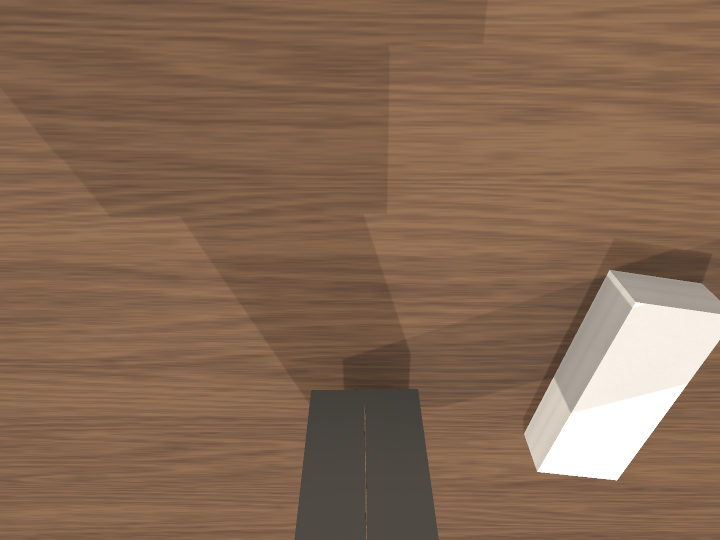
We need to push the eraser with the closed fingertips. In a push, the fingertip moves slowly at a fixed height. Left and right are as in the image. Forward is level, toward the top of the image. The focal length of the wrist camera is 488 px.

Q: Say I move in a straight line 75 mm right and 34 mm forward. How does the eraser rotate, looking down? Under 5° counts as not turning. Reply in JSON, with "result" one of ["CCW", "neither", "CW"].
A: {"result": "CW"}

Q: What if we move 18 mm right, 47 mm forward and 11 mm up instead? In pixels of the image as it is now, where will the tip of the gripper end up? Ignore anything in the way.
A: (453, 295)
